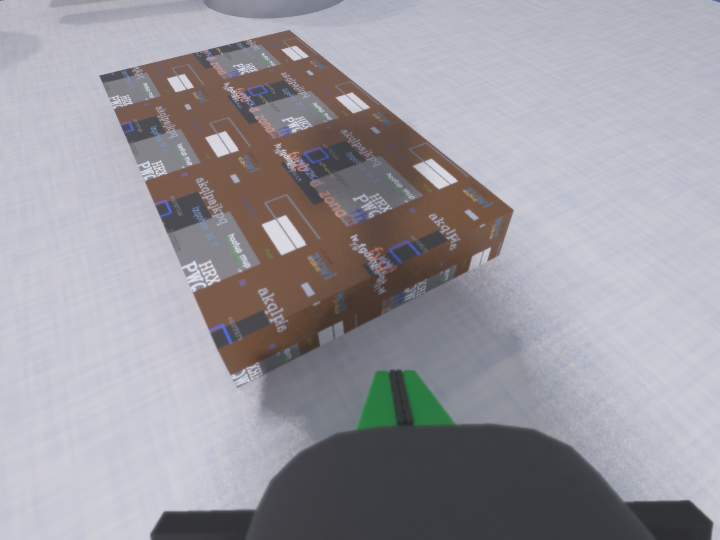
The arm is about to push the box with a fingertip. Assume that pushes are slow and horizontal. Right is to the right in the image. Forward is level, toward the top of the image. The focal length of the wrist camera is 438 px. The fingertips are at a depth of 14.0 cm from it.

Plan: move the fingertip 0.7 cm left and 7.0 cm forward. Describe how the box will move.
It slides, and turns counterclockwise by about 5° (seen from above).

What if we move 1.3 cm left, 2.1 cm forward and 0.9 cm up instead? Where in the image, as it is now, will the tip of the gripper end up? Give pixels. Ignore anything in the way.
(355, 317)

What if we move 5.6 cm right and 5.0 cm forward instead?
(532, 267)

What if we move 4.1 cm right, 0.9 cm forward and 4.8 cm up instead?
(565, 269)
